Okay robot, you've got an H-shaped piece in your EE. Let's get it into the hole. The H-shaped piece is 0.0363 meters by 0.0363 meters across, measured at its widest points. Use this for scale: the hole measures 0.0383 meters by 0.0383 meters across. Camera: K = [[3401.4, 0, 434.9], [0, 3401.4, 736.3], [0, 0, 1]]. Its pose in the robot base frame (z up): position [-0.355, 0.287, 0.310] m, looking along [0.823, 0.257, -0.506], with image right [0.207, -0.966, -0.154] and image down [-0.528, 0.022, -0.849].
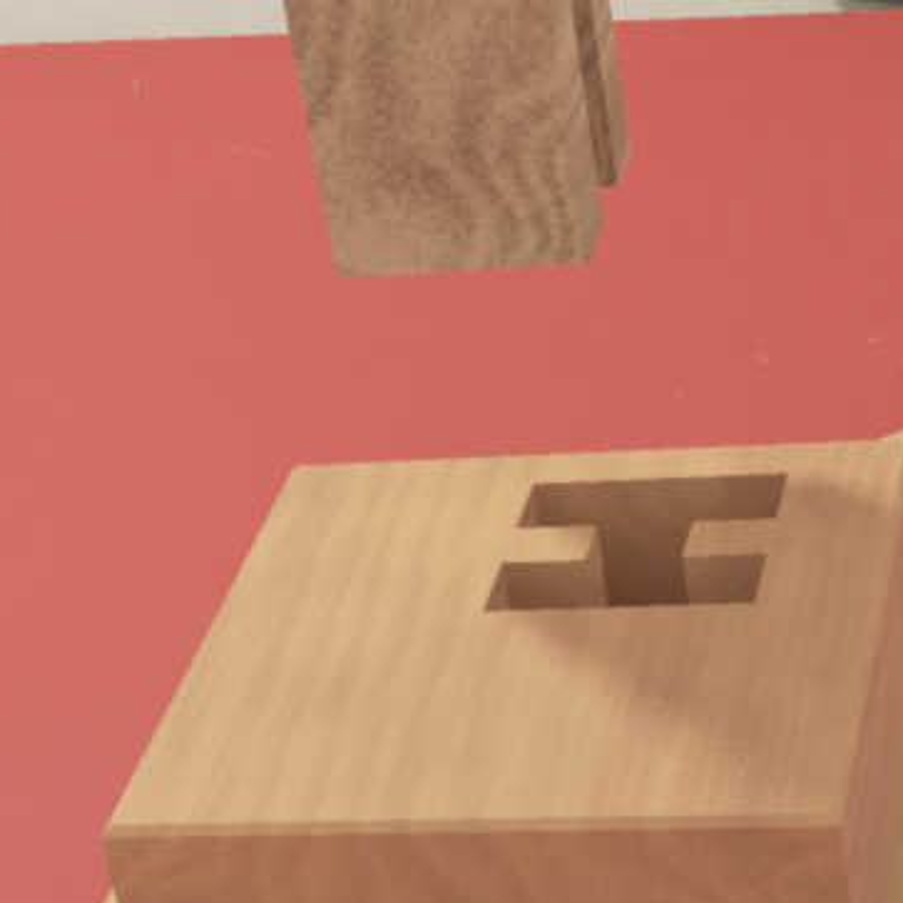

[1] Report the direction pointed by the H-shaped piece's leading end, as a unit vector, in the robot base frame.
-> [0.04, 0.00, -1.00]
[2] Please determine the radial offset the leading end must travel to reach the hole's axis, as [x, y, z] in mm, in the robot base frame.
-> [-22.8, -20.6, 0.0]
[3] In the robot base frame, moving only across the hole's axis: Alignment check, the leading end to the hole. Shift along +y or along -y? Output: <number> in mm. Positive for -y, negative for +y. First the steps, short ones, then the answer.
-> Move right ≈ 14.5 mm, along [0.24, -0.97, 0.00]
Move to the far side ≈ -27.1 mm, along [0.97, 0.24, 0.00]
y: 14.5 × -0.97 + -27.1 × 0.24 = -20.6 mm
Answer: 20.6
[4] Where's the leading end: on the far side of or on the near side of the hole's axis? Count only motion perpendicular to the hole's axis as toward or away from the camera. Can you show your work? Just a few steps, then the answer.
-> Leading end at (487, 213), hole at (639, 540)
Gap along the axis ≈ 42.0 mm
Pushed straight in, it lands at (528, 472)
Its miss has a component of 84.0 px to the far side
Scale that way ≈ 3.1 px/mm
Offset = 84.0 / 3.1 = 27.1 mm
Answer: Far side
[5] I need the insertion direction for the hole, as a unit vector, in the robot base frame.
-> [0.00, 0.00, -1.00]
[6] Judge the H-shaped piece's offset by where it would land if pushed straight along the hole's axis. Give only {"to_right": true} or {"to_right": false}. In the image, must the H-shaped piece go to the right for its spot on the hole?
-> {"to_right": true}
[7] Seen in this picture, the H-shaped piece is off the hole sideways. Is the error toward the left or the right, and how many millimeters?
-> Toward the left, 14.5 mm
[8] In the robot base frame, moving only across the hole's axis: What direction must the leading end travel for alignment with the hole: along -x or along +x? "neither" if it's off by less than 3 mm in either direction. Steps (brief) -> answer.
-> Move right ≈ 14.5 mm, along [0.24, -0.97, 0.00]
Move to the far side ≈ -27.1 mm, along [0.97, 0.24, 0.00]
x: 14.5 × 0.24 + -27.1 × 0.97 = -22.8 mm
Answer: -x
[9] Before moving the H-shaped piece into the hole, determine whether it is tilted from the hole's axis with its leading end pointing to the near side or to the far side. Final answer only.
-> Far side
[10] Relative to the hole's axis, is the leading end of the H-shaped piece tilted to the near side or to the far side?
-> Far side
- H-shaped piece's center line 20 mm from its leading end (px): (465, 83)
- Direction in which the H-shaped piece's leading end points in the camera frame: [0.16, 0.83, 0.54]
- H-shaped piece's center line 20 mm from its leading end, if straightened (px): (466, 81)
